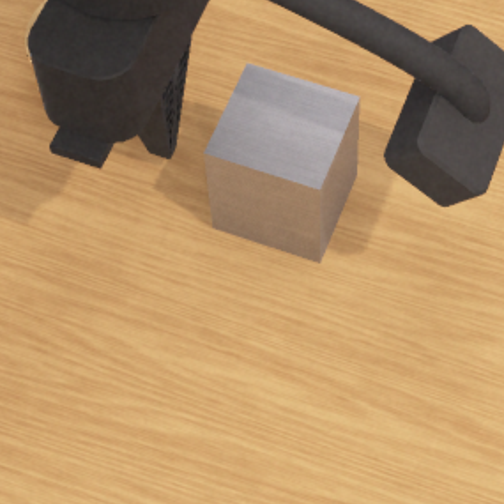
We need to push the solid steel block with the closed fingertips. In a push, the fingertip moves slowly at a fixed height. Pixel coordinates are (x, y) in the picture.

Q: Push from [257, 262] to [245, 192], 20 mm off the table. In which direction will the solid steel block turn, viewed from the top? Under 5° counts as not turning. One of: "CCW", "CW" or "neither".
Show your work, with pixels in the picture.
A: In the picture, it goes mostly up.
The center of mass is at [284, 164]. Projected to the push's height, it's at [284, 177].
The push's line passes left of the center of mass.
Pushing up, left of the center of mass, turns it clockwise.
Answer: CW
